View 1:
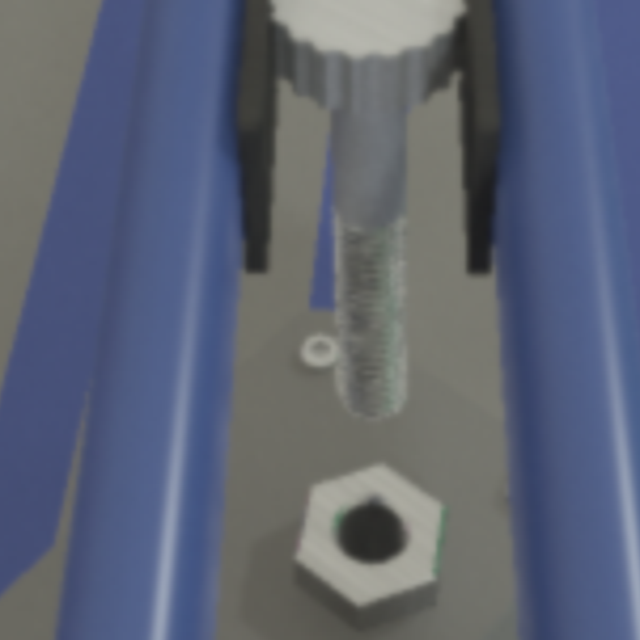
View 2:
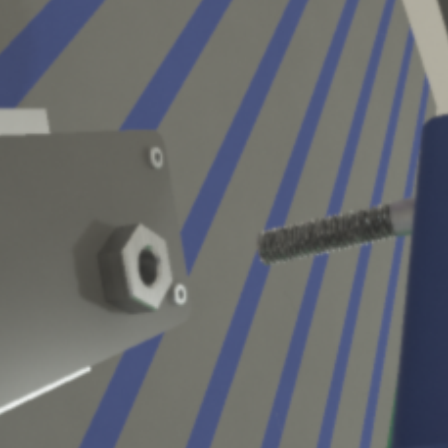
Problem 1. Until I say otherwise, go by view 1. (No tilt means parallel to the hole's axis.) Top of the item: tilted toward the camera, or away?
Away
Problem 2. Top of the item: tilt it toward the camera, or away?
Toward
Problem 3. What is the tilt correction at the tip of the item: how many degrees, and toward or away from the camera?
4° away from the camera
